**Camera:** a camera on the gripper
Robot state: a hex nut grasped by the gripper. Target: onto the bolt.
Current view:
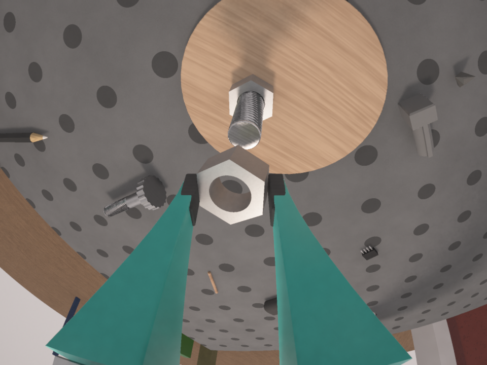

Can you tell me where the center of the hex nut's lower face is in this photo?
(238, 177)
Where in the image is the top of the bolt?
(244, 136)
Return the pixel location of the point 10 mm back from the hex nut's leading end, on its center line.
(232, 189)
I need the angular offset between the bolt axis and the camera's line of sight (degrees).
30
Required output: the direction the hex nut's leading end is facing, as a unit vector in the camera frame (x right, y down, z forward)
[0.20, -0.51, 0.84]
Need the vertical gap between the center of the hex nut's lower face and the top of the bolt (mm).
19.5
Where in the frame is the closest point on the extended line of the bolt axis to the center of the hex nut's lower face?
(239, 160)
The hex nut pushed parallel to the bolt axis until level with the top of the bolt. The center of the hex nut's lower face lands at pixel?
(242, 151)
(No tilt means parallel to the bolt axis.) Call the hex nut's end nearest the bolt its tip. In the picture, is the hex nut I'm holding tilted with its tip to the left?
No
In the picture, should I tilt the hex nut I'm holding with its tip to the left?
Yes
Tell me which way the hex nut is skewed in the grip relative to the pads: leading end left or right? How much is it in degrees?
11 degrees right
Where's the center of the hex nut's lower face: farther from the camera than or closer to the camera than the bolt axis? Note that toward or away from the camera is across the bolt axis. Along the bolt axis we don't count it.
farther
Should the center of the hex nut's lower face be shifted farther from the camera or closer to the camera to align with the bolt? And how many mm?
8.7 mm closer
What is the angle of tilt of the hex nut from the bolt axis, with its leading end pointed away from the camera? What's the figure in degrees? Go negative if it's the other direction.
+7
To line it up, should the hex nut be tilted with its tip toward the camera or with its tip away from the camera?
Tilt it 7° with its tip toward the camera.
